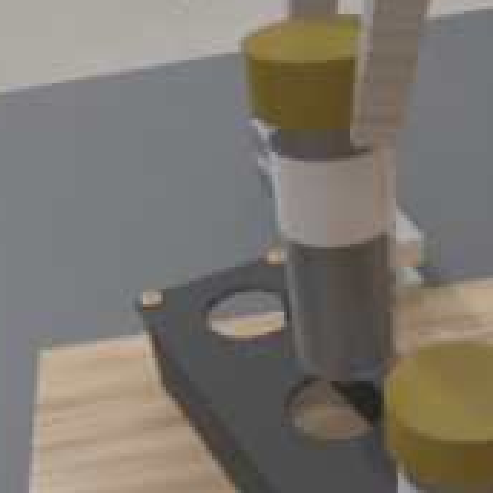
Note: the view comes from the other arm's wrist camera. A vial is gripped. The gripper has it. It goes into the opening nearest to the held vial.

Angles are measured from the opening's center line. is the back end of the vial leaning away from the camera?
yes
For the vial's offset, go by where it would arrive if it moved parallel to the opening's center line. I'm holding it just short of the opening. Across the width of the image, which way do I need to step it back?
To the left.
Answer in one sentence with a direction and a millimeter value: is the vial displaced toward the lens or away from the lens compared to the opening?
It is displaced 4 mm toward the lens.
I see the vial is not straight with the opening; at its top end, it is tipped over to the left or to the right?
It is tipped to the left.
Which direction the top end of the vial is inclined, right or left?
It is inclined to the left.
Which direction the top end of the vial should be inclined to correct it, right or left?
It should be inclined to the right.
